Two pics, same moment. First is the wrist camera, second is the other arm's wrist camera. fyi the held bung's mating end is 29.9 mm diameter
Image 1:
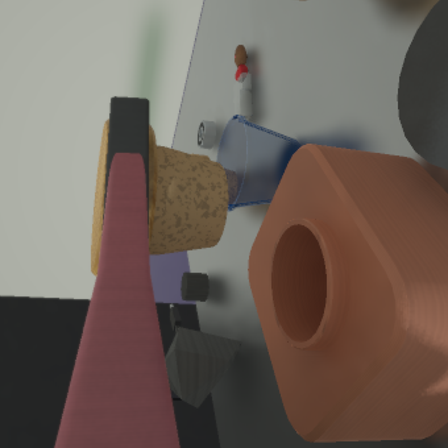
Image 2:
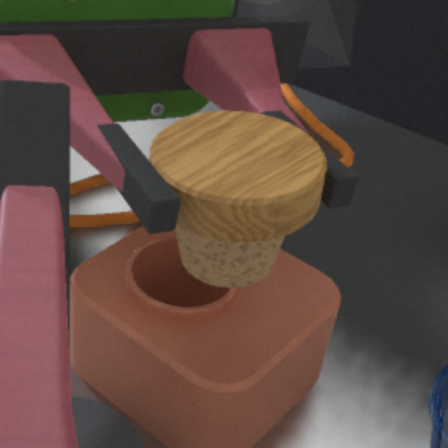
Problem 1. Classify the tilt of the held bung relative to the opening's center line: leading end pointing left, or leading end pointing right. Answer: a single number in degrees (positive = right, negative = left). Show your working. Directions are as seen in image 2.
Leading end at [226, 257]
30 mm back along its center line: [236, 159]
If it were straight, that would be at [241, 161]
The difference has a component of 4.9 px left
At about 4.22 px/mm, that's 4.9 / 4.22 = 1.2 mm
Its tail end leans asin(1.2 / 30) = 2° that way, so its leading end points right
Answer: 2
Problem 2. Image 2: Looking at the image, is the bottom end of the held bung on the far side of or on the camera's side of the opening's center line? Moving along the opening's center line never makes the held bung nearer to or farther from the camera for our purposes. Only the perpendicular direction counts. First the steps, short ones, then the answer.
Image 2: leading end at [226, 257], opening at [182, 271]
Image 1: leading end at [213, 204], opening at [295, 281]
Let g be the gap along the axis, d the offset away from image 2's camera, and s the offset to the right in image 2
s ≈ 11.6 mm
In image 2 it looks 4.9 mm out along the axis: 0.75 g + 0.66 d - 0.02 s = 4.9
In image 1 it looks -19.9 mm across the axis (down is positive): 0.97 d - 0.26 s = -19.9
Solving: g = 22.2 mm, d = -17.4 mm
Answer: camera's side
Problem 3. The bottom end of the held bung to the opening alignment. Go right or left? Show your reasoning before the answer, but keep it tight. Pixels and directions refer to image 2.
Leading end at [226, 257], opening at [182, 271]
Gap along the axis ≈ 22.1 mm
Pushed straight in, it lands at [217, 317]
Its miss has a component of 40.2 px right
Scale that way ≈ 3.47 px/mm
Offset = 40.2 / 3.47 = 11.6 mm
Answer: left
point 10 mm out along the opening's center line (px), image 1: [261, 279]
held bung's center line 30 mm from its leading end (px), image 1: [107, 196]
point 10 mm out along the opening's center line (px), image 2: [185, 245]
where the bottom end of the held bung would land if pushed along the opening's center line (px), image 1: [284, 211]
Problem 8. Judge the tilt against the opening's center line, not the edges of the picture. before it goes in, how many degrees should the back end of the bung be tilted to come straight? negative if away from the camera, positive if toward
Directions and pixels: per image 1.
-2°
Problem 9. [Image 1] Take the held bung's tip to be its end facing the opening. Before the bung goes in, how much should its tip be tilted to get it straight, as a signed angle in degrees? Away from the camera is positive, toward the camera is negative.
-2°
